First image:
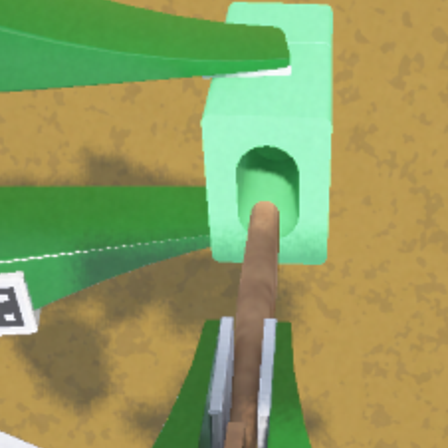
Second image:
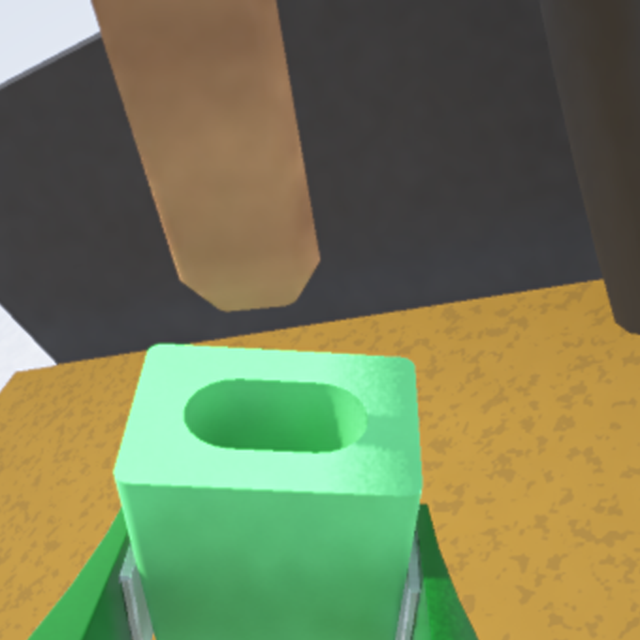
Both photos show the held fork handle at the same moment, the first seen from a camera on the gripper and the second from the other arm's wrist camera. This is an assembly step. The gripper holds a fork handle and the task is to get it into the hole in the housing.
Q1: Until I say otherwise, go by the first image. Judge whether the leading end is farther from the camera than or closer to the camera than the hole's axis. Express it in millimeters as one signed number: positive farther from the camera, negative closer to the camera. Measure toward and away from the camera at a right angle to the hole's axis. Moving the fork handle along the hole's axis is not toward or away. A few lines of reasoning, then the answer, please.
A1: The first image: leading end at [265, 229], hole at [268, 194]
The second image: leading end at [257, 300], hole at [276, 414]
Let g be the gap along the axis, d the offset away from the first image's camera, and s the offset to the right in the first image
s ≈ 0.3 mm
In the first image it looks 6.8 mm out along the axis: 0.53 g + 0.85 d = 6.8
In the second image it looks 12.5 mm out along the axis: 0.76 g - 0.13 d + 0.64 s = 12.5
Solving: g = 15.9 mm, d = -1.9 mm
Answer: -1.9
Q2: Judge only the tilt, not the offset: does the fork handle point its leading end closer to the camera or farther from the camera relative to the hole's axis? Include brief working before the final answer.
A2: Leading end at [265, 229]
50 mm back along its center line: [250, 364]
If it were straight, that would be at [246, 410]
The difference has a component of 42.1 px closer to the camera
At about 4.59 px/mm, that's 42.1 / 4.59 = 9.2 mm
Its tail end leans asin(9.2 / 50) = 11° that way, so its leading end points farther from the camera
Answer: farther
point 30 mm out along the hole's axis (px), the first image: [258, 280]
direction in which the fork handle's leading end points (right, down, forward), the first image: [0.00, -0.56, 0.83]
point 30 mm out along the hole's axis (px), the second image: [270, 174]
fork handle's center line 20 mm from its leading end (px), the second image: [209, 105]
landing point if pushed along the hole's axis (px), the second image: [262, 411]
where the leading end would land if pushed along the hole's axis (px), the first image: [270, 187]
